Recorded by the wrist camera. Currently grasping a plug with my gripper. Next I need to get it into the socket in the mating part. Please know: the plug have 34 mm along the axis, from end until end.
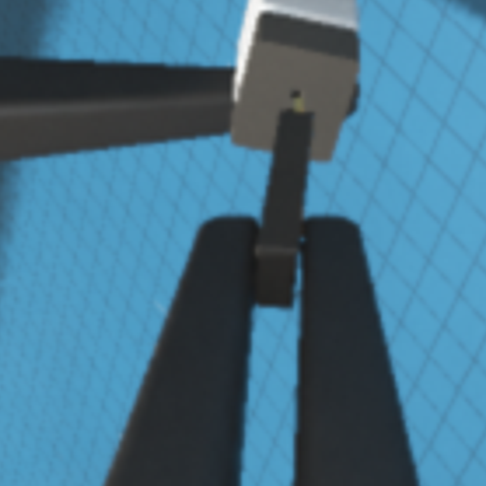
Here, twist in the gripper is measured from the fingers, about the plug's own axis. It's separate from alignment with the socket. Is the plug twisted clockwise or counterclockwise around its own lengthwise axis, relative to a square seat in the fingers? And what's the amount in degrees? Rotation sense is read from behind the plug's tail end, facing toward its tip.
Hard to tell from this view: probably between 29 deg clockwise and 5 deg counterclockwise. I'd look again from closer, or from another side.
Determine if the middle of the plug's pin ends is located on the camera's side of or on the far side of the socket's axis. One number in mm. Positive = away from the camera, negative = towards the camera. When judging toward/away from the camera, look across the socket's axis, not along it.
-2.8
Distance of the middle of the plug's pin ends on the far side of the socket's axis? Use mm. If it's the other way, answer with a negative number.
-2.8
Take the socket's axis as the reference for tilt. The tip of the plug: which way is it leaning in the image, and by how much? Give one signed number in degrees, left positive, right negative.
-3°
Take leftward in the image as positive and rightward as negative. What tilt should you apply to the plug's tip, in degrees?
3°
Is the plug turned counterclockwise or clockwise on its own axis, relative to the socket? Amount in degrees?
Can't tell exactly from this view: probably between 2 deg counterclockwise and 36 deg counterclockwise. A closer look or another angle would help.
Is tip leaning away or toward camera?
away
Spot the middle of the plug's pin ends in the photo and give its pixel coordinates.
[298, 112]
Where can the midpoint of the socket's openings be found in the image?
[294, 104]
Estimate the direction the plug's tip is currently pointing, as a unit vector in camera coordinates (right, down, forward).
[0.02, -0.42, 0.91]
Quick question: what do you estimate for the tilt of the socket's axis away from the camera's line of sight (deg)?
34
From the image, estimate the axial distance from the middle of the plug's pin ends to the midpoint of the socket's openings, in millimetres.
5.7
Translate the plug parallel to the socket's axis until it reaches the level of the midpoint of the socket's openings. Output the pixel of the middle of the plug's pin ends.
[299, 83]
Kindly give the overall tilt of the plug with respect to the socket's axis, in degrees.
10
